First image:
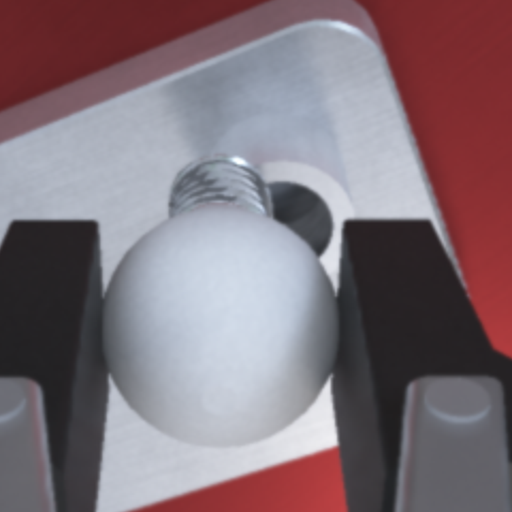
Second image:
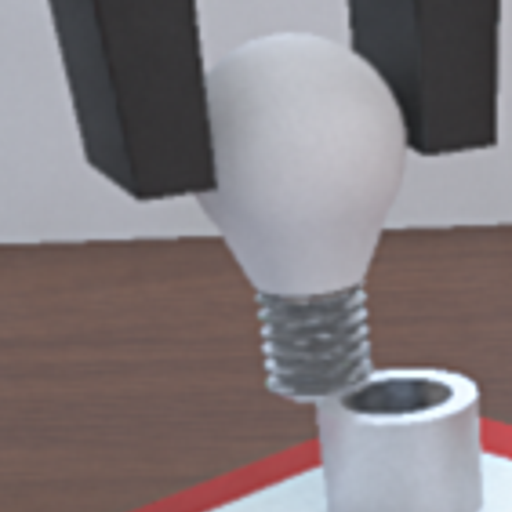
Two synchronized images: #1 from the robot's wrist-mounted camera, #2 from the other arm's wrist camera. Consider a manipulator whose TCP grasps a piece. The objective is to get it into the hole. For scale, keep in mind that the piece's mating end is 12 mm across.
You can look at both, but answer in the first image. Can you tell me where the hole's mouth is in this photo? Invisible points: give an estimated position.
[279, 229]
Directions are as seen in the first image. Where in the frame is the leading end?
[220, 199]
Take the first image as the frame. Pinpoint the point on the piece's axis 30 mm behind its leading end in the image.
[220, 350]
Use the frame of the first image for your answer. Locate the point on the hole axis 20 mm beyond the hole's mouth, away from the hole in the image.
[288, 324]
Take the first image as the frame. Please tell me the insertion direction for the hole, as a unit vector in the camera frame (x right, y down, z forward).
[0.01, -0.59, 0.80]
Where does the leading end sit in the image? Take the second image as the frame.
[320, 384]
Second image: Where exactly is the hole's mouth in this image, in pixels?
[396, 396]
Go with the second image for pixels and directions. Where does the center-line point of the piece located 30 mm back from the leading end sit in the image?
[291, 112]
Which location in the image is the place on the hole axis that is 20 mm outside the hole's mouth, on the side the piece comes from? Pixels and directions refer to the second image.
[381, 217]
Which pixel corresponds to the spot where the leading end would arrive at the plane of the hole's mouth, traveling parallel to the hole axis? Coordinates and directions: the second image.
[321, 395]
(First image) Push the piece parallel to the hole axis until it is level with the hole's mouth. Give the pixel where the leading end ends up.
[220, 193]
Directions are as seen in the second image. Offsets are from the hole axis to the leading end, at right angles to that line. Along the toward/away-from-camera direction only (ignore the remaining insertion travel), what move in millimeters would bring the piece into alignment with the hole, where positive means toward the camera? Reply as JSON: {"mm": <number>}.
{"mm": 2.1}
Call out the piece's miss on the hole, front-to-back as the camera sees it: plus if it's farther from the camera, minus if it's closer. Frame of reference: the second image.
+2.1 mm
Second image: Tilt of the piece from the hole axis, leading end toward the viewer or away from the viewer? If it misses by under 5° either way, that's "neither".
neither
